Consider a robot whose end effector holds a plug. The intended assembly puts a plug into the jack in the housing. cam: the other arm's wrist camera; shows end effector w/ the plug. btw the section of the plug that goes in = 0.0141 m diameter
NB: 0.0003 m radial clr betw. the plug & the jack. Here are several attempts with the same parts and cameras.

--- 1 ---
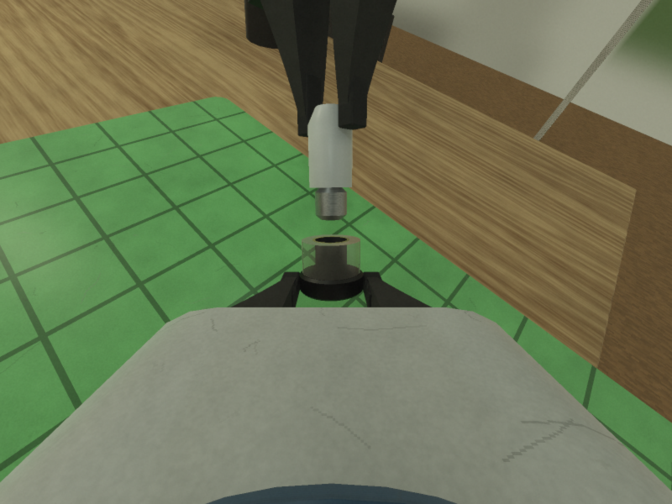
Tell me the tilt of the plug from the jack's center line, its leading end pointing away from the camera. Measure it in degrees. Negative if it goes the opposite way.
0

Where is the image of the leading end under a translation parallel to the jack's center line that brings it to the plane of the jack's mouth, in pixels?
(331, 239)

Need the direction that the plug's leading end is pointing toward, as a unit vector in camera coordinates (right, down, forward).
[0.01, 0.98, 0.22]

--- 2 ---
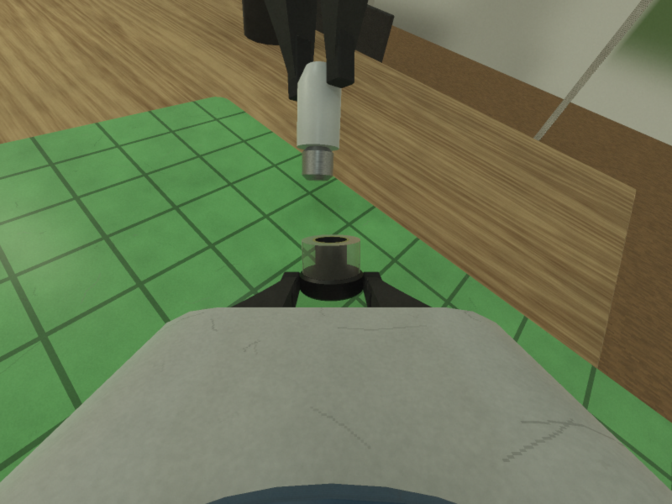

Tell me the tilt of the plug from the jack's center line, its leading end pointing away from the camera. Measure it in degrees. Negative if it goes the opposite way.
-2

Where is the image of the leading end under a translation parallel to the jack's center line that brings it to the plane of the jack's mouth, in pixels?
(318, 238)

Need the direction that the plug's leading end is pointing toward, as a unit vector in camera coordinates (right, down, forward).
[-0.04, 0.98, 0.18]
